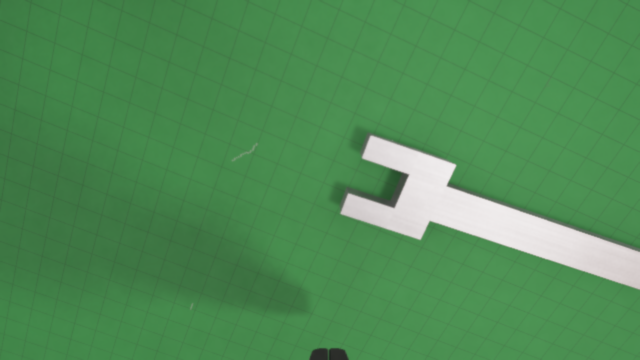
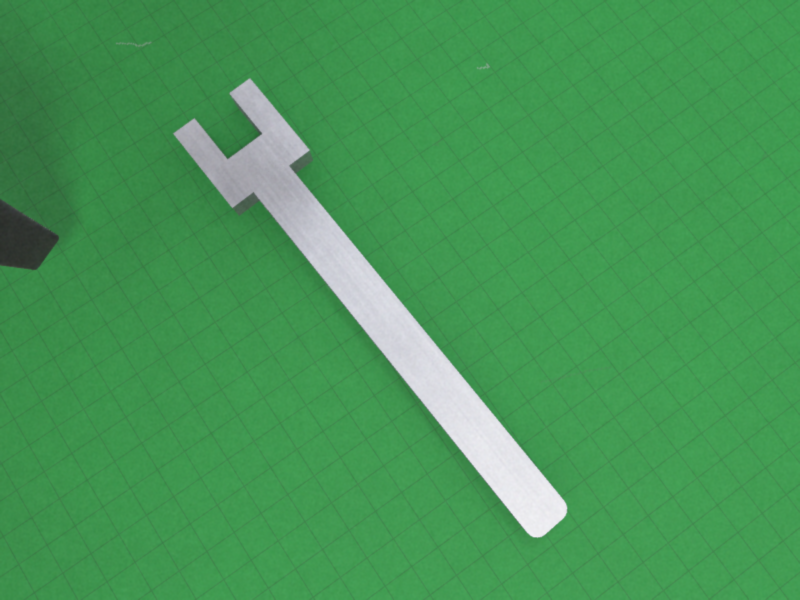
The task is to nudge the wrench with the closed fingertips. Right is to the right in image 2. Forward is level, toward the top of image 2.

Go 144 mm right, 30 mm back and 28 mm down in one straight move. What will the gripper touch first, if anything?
The wrench
